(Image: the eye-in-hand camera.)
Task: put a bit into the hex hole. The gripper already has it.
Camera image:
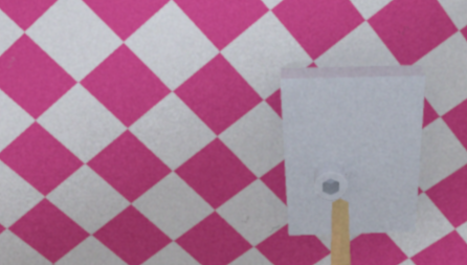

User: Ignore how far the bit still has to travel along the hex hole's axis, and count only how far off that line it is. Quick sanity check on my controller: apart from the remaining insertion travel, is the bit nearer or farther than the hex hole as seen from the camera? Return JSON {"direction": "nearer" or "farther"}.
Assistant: {"direction": "farther"}

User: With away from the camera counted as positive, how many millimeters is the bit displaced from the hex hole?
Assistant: 2.7 mm

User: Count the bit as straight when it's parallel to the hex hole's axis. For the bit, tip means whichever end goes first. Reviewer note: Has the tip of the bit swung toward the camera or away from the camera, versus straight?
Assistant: The tip has swung 2.9° toward the camera.

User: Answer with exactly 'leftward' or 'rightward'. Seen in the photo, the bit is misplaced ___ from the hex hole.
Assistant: rightward

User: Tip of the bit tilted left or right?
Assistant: Right

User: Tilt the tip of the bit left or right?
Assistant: Left

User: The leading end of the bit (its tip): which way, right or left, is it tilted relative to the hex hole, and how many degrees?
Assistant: Right, 2.8°
